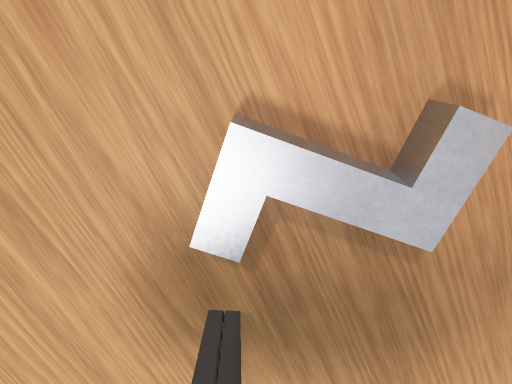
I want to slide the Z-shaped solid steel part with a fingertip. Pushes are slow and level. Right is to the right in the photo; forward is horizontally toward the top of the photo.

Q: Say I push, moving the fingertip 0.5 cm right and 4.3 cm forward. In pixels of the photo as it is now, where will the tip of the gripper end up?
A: [236, 213]

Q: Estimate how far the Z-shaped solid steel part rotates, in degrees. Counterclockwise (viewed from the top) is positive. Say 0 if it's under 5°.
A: -20
